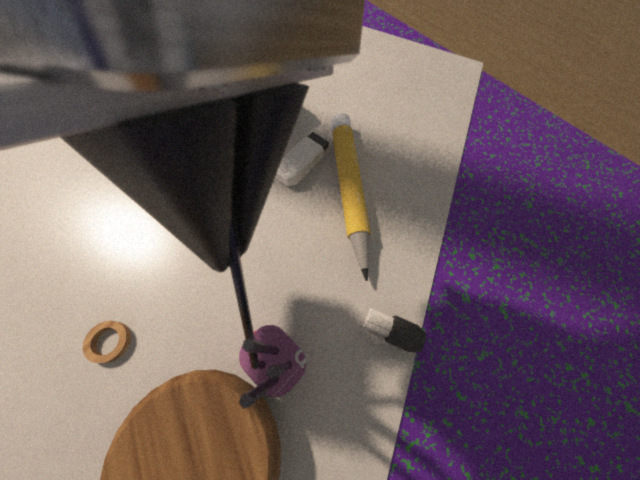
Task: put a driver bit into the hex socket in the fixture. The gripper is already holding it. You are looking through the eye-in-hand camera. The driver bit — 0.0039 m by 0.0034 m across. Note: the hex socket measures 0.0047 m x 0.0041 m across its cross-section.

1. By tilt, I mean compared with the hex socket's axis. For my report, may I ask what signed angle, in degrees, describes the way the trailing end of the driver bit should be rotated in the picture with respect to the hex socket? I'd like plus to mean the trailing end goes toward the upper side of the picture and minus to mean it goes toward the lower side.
-30°

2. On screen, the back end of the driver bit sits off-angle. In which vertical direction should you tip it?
Down
